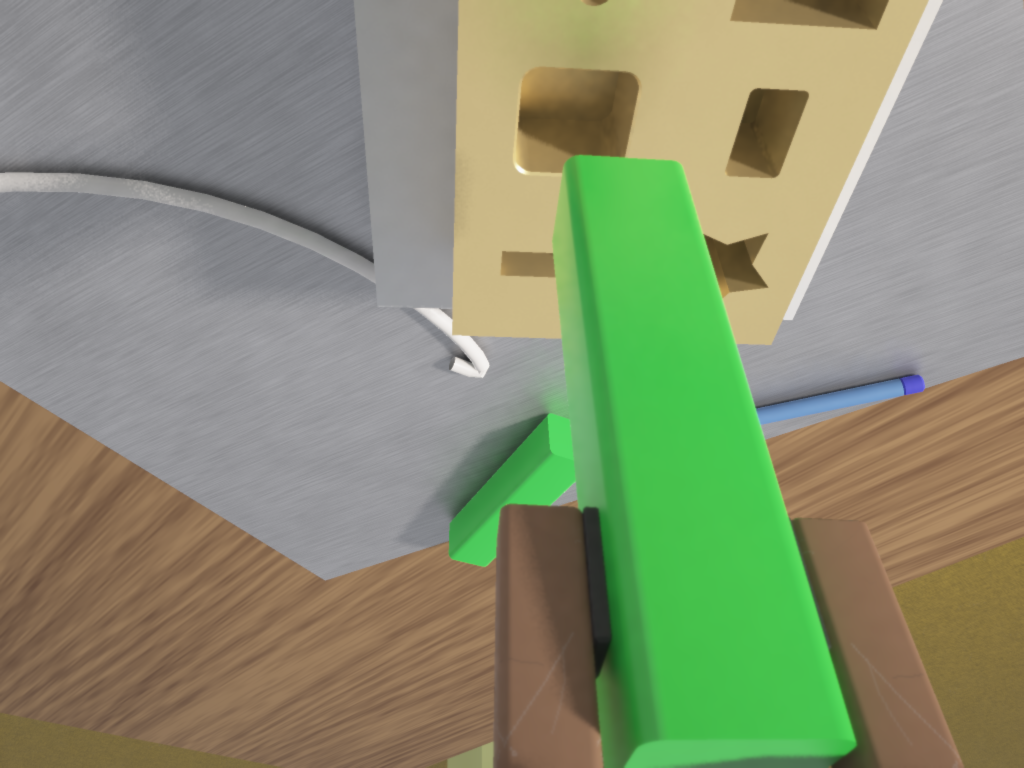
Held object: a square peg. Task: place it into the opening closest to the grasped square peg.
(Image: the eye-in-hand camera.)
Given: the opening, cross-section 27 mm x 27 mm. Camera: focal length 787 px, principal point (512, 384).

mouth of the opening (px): (575, 125)
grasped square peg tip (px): (615, 208)
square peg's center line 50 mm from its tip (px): (649, 388)
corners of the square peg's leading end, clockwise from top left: (565, 154), (686, 160), (659, 256), (550, 251)
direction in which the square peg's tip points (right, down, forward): [-0.03, -0.75, 0.66]
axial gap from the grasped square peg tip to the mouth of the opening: 32 mm
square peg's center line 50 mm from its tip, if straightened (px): (649, 388)
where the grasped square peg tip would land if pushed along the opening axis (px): (599, 127)
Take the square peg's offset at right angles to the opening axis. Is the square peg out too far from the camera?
Yes
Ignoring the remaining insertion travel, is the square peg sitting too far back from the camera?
Yes.
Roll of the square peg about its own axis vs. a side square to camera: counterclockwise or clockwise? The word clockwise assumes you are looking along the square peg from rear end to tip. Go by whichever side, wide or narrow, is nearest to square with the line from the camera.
clockwise
